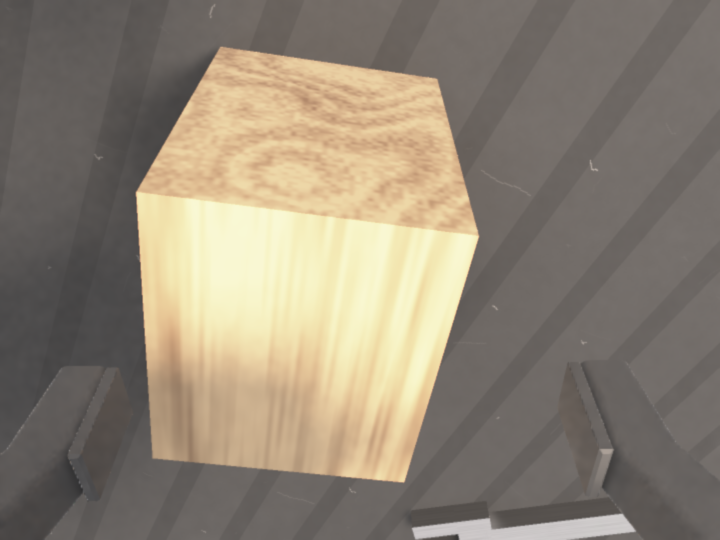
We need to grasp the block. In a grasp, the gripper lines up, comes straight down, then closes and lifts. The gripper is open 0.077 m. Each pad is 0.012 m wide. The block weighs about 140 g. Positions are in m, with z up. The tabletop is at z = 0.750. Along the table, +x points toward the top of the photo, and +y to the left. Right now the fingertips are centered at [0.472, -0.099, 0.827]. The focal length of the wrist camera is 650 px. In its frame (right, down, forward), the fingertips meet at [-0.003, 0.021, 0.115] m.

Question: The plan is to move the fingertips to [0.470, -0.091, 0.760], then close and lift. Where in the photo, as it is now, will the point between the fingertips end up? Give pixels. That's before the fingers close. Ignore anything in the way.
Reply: [316, 205]

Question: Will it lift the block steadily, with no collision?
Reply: Yes
